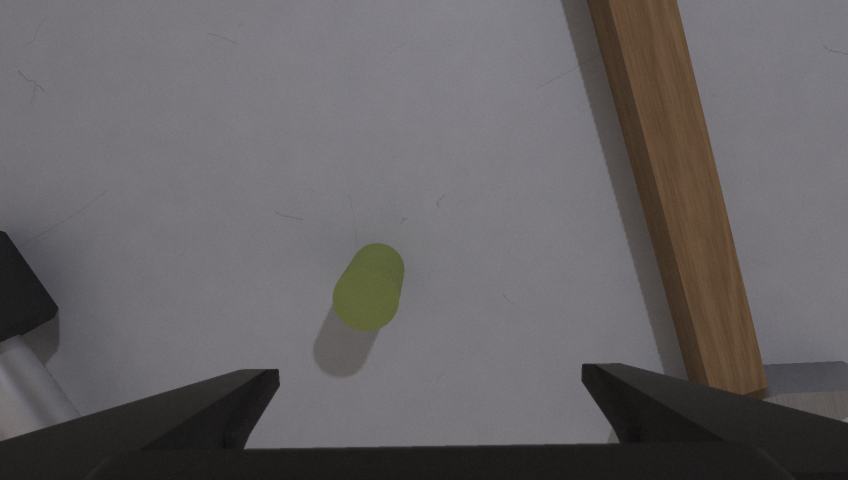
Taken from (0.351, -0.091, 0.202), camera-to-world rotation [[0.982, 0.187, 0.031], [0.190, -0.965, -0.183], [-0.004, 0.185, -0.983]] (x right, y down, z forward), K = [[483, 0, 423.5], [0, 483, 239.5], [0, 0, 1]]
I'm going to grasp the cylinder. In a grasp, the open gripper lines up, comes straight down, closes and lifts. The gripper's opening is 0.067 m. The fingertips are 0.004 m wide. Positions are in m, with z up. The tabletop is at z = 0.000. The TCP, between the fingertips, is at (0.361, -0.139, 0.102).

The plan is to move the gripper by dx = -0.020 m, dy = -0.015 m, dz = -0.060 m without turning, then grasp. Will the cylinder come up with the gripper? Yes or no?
No

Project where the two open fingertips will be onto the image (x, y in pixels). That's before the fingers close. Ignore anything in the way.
(270, 325) and (461, 322)

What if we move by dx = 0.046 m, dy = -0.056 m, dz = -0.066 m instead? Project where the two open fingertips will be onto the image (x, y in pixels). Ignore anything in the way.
(431, 451) and (607, 448)

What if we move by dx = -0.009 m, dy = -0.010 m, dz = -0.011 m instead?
(252, 385) and (521, 381)

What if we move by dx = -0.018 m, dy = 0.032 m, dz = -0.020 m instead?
(249, 210) and (517, 205)

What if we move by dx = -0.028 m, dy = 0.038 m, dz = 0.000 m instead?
(170, 184) and (494, 178)
